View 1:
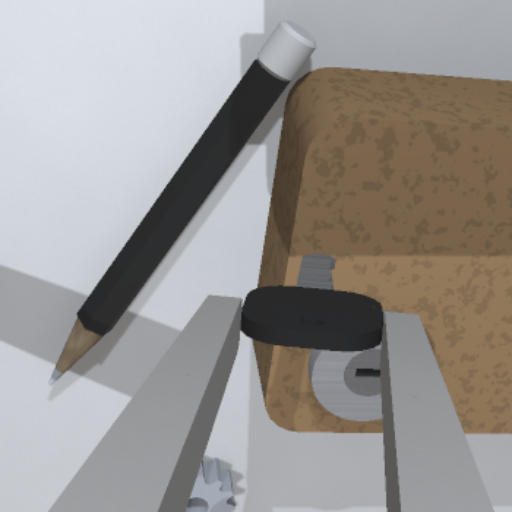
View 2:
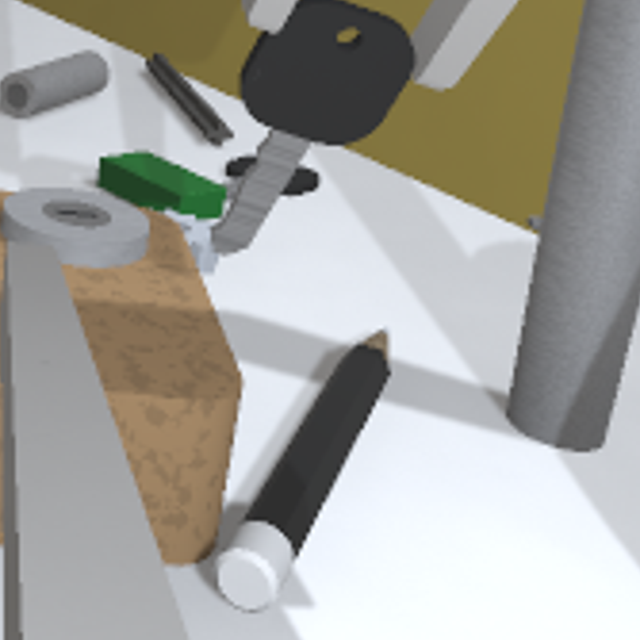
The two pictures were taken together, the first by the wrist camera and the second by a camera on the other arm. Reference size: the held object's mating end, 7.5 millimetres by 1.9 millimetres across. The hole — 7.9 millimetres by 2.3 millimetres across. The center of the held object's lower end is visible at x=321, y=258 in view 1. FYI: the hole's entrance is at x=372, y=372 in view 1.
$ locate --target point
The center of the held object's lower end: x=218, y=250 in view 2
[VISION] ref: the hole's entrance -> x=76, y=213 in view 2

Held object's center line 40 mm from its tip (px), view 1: x=312, y=320
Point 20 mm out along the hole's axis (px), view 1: x=392, y=432
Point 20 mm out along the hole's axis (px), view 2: x=90, y=115
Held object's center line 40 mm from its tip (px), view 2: x=332, y=61
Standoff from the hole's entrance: 0.0099 m
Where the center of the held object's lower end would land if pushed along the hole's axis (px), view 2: x=209, y=305
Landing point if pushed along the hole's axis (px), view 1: x=313, y=233
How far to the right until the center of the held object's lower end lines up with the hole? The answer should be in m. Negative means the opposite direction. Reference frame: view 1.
0.0026
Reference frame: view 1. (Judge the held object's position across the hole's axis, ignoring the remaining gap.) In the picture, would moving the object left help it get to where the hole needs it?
No
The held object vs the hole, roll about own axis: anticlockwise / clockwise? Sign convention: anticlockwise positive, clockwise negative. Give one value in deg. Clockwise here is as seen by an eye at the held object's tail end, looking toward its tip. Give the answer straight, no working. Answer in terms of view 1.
3
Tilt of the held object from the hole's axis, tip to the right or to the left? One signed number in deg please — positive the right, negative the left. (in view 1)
6
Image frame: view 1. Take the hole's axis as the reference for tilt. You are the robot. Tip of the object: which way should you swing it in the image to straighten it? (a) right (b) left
b
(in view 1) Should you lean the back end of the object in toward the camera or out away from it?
away
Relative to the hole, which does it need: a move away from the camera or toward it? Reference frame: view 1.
away
